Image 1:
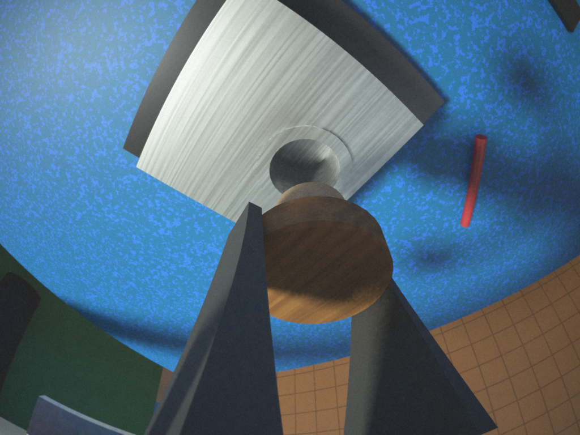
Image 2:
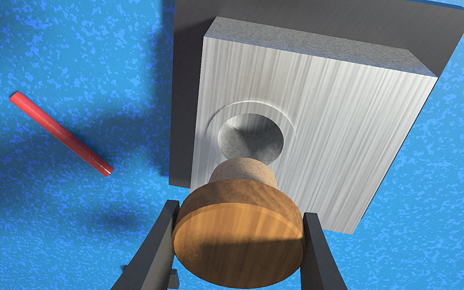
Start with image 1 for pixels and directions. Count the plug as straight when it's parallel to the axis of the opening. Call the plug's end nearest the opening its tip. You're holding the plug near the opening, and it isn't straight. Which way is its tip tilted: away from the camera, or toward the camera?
away
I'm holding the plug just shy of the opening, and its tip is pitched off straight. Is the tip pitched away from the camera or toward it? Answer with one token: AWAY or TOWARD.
AWAY
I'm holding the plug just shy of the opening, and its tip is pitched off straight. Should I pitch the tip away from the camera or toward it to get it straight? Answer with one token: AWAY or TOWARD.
TOWARD
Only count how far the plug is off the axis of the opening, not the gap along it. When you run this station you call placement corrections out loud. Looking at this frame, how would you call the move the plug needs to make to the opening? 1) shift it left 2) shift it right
1
